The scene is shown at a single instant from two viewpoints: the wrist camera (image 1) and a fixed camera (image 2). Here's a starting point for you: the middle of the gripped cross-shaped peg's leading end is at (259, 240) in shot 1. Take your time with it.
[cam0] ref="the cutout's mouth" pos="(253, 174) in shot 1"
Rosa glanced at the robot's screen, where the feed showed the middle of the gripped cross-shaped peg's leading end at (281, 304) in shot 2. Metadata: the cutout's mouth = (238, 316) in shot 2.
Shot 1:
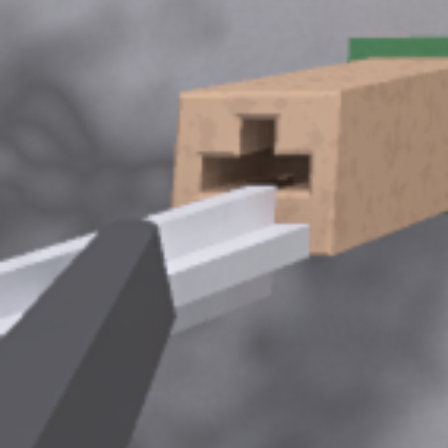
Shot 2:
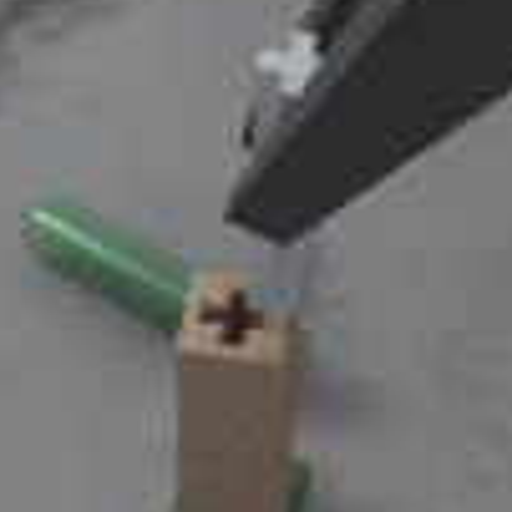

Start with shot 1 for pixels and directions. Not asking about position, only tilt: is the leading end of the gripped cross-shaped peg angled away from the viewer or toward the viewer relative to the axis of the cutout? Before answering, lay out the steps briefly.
Leading end at (259, 240)
30 mm back along its center line: (34, 320)
If it were straight, that would be at (80, 302)
The difference has a component of 50.5 px away from the viewer
At about 14.14 px/mm, that's 50.5 / 14.14 = 3.6 mm
Its back end leans asin(3.6 / 30) = 7° that way, so its leading end points toward the viewer
So: toward

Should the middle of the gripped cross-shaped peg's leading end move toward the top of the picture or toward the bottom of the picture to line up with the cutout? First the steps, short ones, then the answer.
Leading end at (259, 240), cutout at (253, 174)
Gap along the axis ≈ 1.7 mm
Pushed straight in, it lands at (267, 237)
Its miss has a component of 64.7 px toward the bottom of the picture
Scale that way ≈ 11.44 px/mm
Offset = 64.7 / 11.44 = 5.7 mm
So: up

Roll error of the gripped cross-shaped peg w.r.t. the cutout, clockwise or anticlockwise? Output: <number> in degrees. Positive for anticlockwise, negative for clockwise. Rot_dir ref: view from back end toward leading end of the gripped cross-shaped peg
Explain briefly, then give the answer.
Across its leading end, its midline runs from (256, 294) to (261, 186)
Matched to the cutout, that would run from (256, 294) to (261, 186)
So it's rolled about 0°
So: 0
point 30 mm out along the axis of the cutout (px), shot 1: (75, 223)
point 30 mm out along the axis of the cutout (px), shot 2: (238, 160)
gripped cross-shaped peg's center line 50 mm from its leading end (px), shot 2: (298, 64)
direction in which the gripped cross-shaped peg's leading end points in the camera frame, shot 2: [0.10, 0.56, 0.82]
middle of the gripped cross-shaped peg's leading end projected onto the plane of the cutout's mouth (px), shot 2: (280, 312)

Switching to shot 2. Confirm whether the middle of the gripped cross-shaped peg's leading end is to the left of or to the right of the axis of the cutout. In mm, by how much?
right, 5.6 mm

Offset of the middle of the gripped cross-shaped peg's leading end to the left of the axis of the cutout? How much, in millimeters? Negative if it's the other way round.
-5.6

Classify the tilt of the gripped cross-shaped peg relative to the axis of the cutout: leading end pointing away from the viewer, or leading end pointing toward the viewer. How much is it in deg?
away, 7°

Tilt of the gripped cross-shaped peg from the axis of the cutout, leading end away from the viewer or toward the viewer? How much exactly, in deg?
away, 7°
